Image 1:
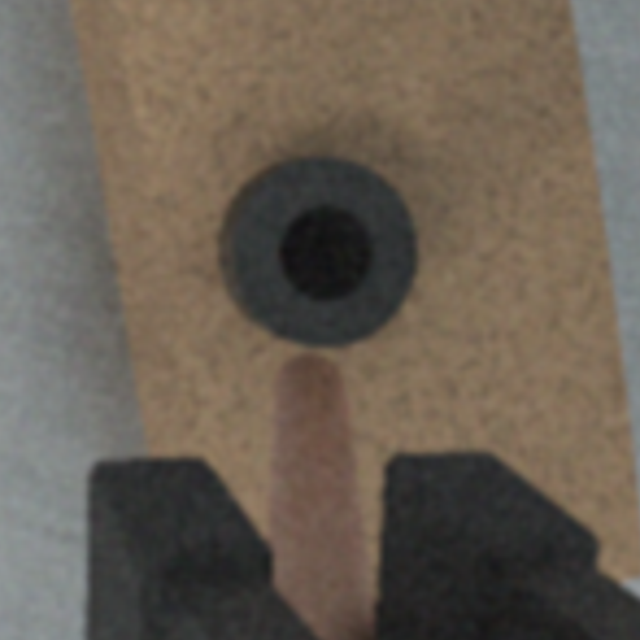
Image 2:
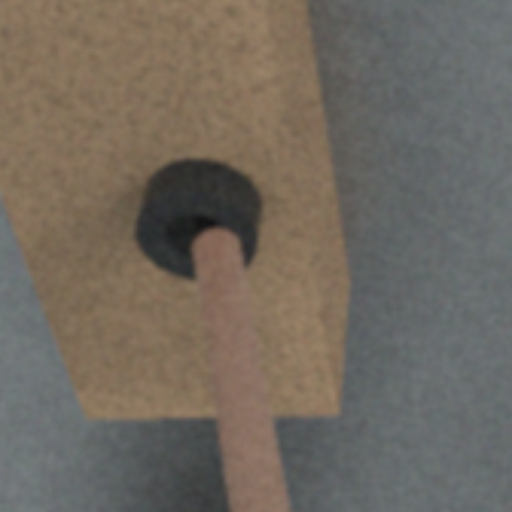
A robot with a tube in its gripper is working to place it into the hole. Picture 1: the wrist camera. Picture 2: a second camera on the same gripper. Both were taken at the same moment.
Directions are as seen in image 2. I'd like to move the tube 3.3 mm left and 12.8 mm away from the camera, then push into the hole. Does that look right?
No. Tilt the tube's back end 12° left and 7° away from the camera, pivoting on its tip. Then make that move, and slide it straight in.

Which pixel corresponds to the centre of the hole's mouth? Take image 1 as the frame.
(326, 253)

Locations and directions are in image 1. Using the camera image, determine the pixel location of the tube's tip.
(309, 388)

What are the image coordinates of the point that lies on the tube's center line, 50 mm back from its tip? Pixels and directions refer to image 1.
(315, 531)

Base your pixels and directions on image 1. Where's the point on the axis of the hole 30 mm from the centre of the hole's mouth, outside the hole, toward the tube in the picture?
(411, 269)

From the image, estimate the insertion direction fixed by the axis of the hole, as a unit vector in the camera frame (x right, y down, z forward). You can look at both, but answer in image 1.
[-0.10, -0.14, 0.99]

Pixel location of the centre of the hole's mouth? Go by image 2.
(196, 237)

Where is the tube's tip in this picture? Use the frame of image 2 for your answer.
(216, 247)

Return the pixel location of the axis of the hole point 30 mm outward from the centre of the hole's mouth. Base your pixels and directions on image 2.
(167, 382)

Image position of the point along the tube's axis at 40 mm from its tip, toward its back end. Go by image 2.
(250, 454)

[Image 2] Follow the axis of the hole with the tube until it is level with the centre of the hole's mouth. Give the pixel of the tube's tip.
(228, 182)

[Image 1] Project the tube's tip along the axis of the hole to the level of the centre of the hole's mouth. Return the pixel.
(276, 372)
